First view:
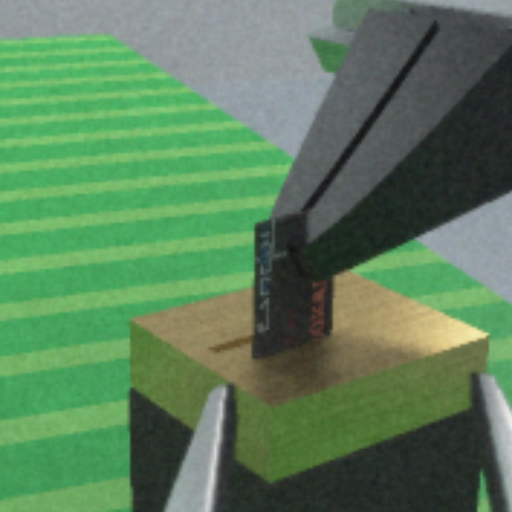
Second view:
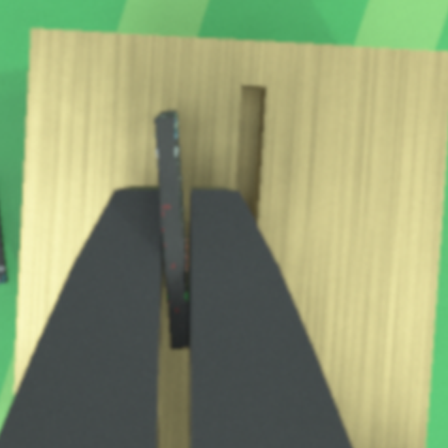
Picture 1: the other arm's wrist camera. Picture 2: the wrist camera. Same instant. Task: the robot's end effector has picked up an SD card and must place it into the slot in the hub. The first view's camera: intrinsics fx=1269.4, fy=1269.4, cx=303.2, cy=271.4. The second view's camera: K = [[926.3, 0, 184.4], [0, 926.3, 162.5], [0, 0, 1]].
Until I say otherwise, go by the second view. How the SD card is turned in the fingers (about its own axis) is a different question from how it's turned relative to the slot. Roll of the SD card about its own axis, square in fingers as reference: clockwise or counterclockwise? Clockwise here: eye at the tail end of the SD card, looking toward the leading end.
Counterclockwise
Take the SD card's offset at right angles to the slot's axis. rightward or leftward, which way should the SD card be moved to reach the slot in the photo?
rightward
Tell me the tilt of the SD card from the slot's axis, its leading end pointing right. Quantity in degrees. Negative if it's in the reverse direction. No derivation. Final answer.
-1
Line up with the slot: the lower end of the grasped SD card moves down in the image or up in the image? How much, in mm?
2.7 mm up
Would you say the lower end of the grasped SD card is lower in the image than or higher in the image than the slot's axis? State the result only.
Lower
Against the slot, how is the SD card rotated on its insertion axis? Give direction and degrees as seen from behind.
Anticlockwise 7°
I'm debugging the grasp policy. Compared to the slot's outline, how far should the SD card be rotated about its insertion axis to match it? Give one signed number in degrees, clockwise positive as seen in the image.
7°
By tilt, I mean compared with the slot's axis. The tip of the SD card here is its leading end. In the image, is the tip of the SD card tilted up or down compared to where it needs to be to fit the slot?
up
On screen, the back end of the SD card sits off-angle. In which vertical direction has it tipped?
Down
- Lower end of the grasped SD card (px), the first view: x=292, y=346
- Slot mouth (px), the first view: x=256, y=337
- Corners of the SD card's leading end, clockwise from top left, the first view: x=251, y=358, x=325, y=332, x=331, y=335, x=258, y=361
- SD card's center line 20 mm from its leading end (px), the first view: x=295, y=264
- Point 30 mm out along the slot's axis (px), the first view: x=258, y=216
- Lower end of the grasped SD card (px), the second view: x=175, y=197
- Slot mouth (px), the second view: x=248, y=178
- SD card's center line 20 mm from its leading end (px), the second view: x=173, y=218
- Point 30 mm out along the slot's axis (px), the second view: x=262, y=197
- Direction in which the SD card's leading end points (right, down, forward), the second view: [0.00, -0.08, 1.00]
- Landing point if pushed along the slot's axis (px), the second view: x=175, y=197
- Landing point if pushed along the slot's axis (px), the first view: x=292, y=348
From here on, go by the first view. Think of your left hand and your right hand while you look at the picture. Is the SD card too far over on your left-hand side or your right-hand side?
It's too far over on the right-hand side.
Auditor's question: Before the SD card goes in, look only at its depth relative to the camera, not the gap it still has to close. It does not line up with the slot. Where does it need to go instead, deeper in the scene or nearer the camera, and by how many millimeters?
Deeper in the scene, 5.8 mm
